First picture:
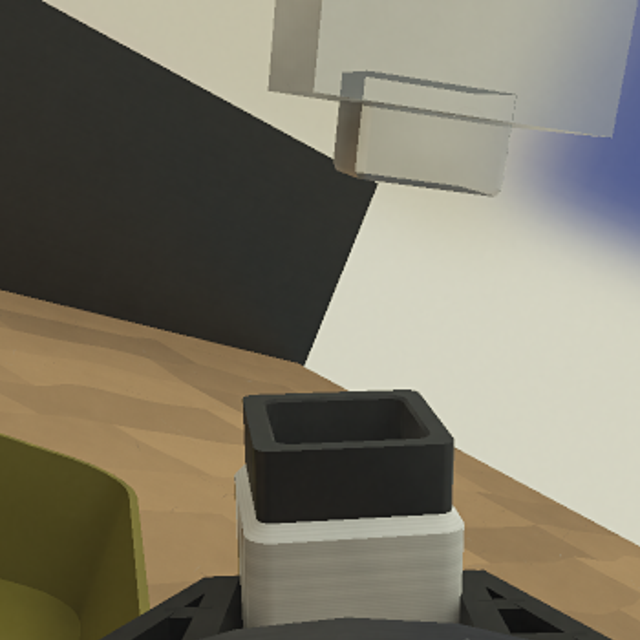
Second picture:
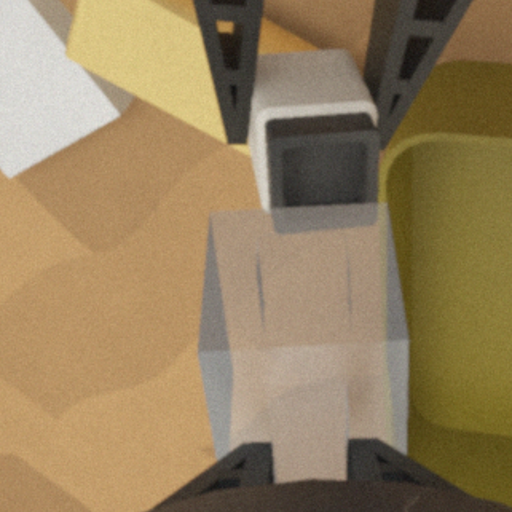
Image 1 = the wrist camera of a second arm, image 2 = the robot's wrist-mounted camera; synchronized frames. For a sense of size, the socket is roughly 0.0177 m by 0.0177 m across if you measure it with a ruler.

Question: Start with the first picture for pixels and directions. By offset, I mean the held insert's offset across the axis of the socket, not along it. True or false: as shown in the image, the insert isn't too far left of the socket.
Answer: True
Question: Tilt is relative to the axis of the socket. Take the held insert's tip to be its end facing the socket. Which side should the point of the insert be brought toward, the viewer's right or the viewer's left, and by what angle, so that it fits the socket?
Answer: The viewer's right, 6.6°
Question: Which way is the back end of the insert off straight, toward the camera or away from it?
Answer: Away from the camera, by 2.7°.
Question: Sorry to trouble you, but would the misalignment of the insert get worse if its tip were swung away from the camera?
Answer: No
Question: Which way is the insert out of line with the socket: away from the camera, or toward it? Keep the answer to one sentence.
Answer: It is out of line away from the camera.
